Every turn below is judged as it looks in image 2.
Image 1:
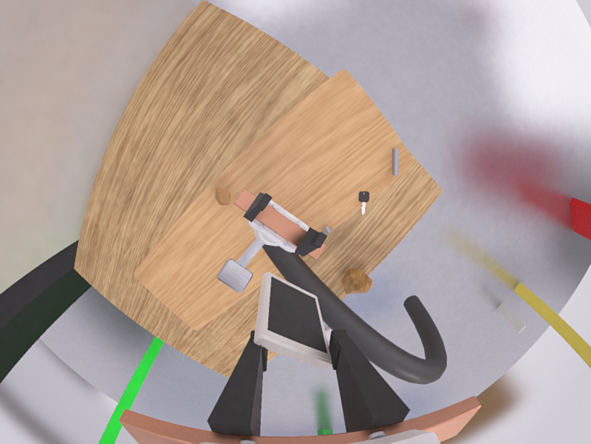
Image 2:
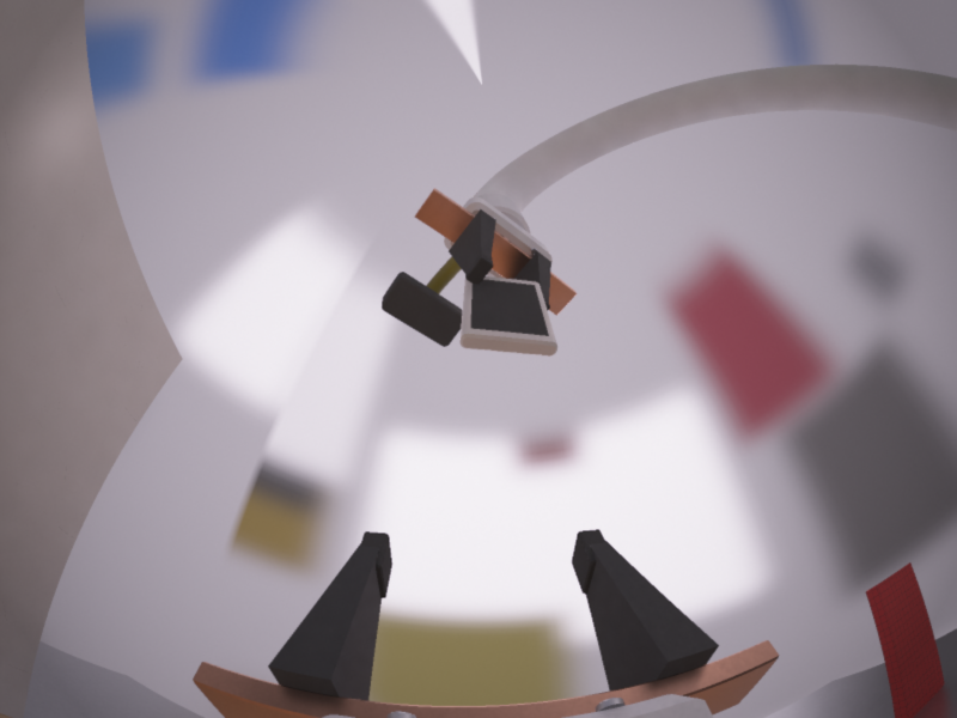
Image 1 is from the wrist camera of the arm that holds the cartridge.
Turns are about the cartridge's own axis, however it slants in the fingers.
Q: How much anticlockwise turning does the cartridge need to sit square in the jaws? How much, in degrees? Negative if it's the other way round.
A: -31
